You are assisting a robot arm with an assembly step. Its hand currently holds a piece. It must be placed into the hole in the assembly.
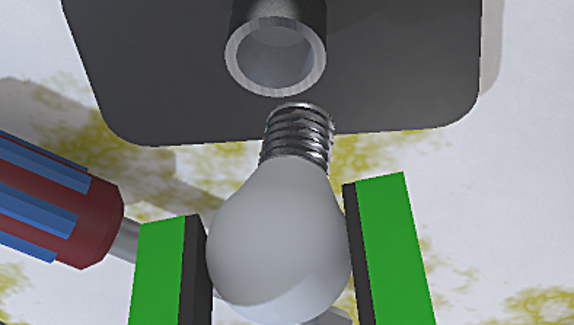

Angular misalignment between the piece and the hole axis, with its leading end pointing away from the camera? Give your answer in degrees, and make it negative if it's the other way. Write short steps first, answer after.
If it were straight, the piece would be seen about 42° from end-on
It's seen about 50° from end-on
Its rear end leans 50 - 42 = 8° away from the camera, so its leading end points toward the camera
So: -8
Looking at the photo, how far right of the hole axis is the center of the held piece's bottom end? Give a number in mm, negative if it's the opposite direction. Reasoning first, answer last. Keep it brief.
Leading end at x=301, y=123, hole at x=275, y=58
Gap along the axis ≈ 9.1 mm
Pushed straight in, it lands at x=303, y=88
Its miss has a component of 29.8 px right
Scale that way ≈ 5.73 px/mm
Offset = 29.8 / 5.73 = 5.2 mm
So: 5.2
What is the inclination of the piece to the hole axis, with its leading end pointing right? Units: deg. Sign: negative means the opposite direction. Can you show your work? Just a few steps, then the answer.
Leading end at x=301, y=123
30 mm back along its center line: x=276, y=273
If it were straight, that would be at x=293, y=259
The difference has a component of 16.7 px left
At about 6.65 px/mm, that's 16.7 / 6.65 = 2.5 mm
Its rear end leans asin(2.5 / 30) = 5° that way, so its leading end points right
So: 5
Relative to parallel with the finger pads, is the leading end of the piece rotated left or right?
Right
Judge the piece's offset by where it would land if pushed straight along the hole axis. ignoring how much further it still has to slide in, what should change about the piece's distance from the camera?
make it closer
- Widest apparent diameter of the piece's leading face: 67 px
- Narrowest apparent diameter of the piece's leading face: 43 px
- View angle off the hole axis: 38°
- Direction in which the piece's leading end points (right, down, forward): [0.16, -0.82, 0.55]
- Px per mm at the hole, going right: 5.8
